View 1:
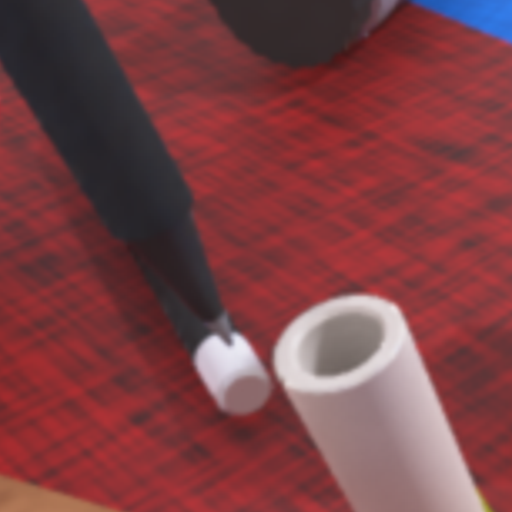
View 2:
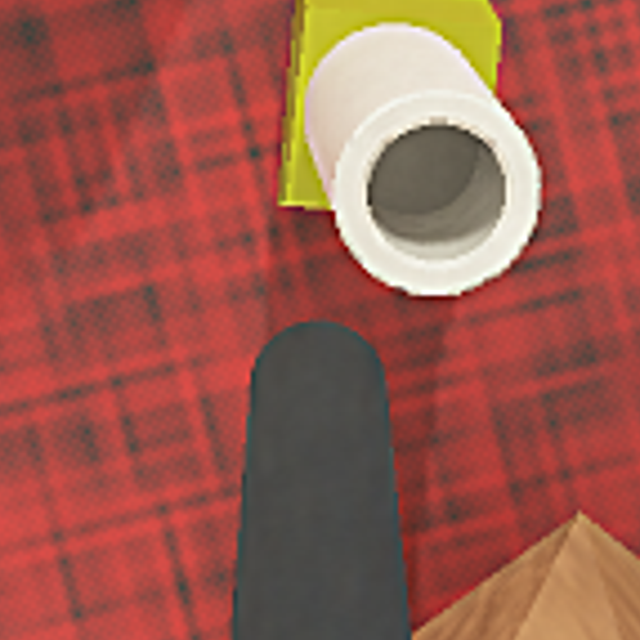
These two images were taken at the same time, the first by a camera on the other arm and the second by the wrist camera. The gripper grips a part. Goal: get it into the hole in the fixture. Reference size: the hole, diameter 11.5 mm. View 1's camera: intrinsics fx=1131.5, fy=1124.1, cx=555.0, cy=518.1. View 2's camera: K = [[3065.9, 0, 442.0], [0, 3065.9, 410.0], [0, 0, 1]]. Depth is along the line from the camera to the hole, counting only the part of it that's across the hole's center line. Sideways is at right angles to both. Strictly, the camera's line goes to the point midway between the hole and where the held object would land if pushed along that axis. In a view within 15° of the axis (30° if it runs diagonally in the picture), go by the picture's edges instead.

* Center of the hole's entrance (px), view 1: (337, 340)
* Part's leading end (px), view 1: (231, 345)
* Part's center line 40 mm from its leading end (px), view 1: (53, 51)
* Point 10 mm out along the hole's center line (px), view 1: (307, 279)
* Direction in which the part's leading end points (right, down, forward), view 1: [0.24, 0.64, 0.73]
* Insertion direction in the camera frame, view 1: [0.20, 0.60, 0.77]
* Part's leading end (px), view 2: (317, 325)
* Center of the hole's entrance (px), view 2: (437, 194)
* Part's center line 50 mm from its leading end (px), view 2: (319, 498)
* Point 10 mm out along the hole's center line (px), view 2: (450, 218)
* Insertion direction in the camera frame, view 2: [-0.10, -0.25, 0.96]
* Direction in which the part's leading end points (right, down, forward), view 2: [-0.04, -0.26, 0.97]
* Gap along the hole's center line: 0.2 mm
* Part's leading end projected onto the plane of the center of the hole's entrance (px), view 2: (317, 325)
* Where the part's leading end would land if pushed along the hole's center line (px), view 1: (231, 346)

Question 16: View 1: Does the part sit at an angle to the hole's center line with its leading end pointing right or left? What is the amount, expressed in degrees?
0°

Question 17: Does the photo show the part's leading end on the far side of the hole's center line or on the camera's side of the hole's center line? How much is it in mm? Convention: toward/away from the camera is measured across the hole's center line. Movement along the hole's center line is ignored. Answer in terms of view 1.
Far side, 8.5 mm

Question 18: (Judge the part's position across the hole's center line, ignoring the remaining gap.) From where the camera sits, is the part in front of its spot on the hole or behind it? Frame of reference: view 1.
behind

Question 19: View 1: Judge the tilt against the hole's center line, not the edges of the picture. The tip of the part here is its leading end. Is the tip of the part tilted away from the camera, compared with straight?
No

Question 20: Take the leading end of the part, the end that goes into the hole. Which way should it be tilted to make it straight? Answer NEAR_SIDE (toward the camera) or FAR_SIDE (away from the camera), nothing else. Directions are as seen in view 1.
FAR_SIDE
